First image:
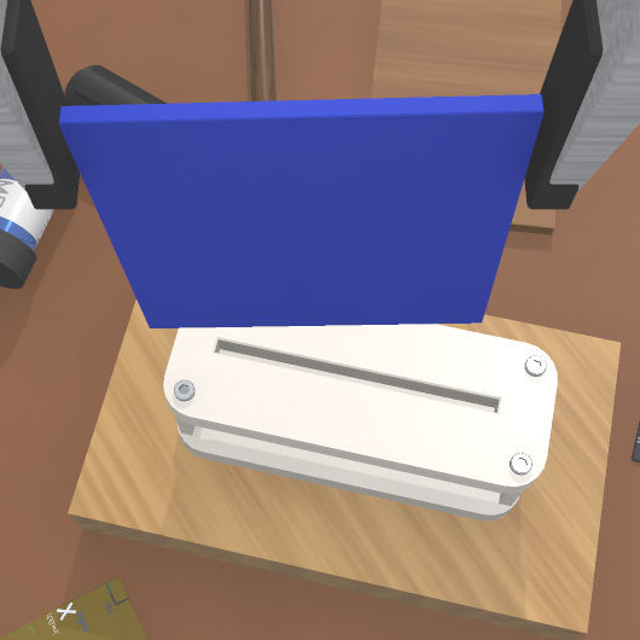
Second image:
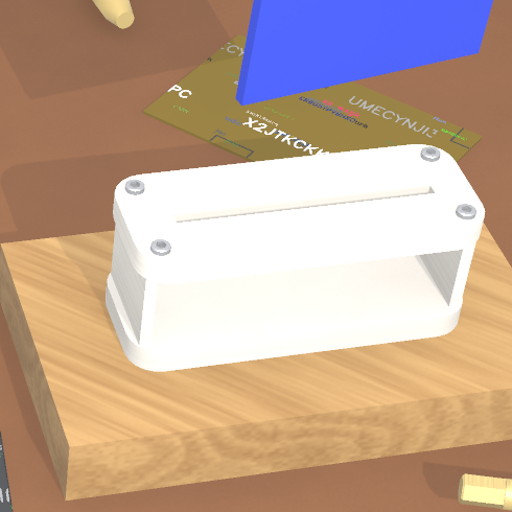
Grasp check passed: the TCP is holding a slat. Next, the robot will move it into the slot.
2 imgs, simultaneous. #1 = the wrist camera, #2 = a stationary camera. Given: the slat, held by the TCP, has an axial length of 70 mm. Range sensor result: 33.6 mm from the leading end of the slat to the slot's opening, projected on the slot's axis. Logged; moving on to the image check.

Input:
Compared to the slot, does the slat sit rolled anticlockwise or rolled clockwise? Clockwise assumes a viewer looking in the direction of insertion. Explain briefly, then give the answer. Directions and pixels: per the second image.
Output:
Across its lower end, its midline runs from [238, 102] to [474, 50]
Matched to the slot, that would run from [225, 85] to [489, 67]
So it's rolled about 13° anticlockwise
=> Anticlockwise
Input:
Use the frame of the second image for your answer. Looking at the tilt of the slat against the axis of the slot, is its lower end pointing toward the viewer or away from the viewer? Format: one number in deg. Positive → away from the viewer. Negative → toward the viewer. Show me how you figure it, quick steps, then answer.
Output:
Lower end at [359, 76]
10 mm back along its center line: [368, 39]
If it were straight, that would be at [366, 39]
The difference has a component of 0.4 px away from the viewer
At about 2.39 px/mm, that's 0.4 / 2.39 = 0.2 mm
Its rear end leans asin(0.2 / 10) = 1° that way, so its lower end points toward the viewer
=> -1
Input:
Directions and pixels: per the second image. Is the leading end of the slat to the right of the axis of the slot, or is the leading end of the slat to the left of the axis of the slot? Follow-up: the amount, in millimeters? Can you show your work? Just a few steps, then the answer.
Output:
Lower end at [359, 76], slot at [305, 202]
Gap along the axis ≈ 33.6 mm
Pushed straight in, it lands at [338, 191]
Its miss has a component of 29.9 px to the right
Scale that way ≈ 4.16 px/mm
Offset = 29.9 / 4.16 = 7.2 mm
=> Right, 7.2 mm
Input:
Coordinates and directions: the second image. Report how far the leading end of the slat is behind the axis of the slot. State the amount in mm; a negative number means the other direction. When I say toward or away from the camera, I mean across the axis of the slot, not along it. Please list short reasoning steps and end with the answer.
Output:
The second image: lower end at [359, 76], slot at [305, 202]
The first image: lower end at [314, 319], slot at [355, 375]
Let g be the gap along the axis, d the offset away from the second image's camera, and s the offset to the right in the second image
s ≈ 7.2 mm
In the second image it looks 30.7 mm out along the axis: 0.8 g + 0.6 d - 0.01 s = 30.7
In the first image it looks 9.7 mm out along the axis: 0.35 g - 0.82 d + 0.46 s = 9.7
Solving: g = 33.6 mm, d = 6.5 mm
=> 6.5
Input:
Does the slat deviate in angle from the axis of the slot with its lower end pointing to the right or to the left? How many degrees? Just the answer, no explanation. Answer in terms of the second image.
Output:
Left, 2 degrees
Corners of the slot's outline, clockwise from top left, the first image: [217, 338], [499, 398], [497, 412], [214, 351]
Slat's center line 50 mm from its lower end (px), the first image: [304, 187]
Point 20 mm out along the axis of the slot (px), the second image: [317, 135]
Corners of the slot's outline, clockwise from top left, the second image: [173, 213], [430, 184], [435, 192], [177, 221]
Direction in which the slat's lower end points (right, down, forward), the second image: [-0.06, 0.73, 0.68]
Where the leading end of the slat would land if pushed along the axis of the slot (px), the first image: [313, 378]
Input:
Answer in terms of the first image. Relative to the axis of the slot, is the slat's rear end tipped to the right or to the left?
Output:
Left
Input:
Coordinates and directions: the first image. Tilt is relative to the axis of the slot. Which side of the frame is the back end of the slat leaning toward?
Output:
Left
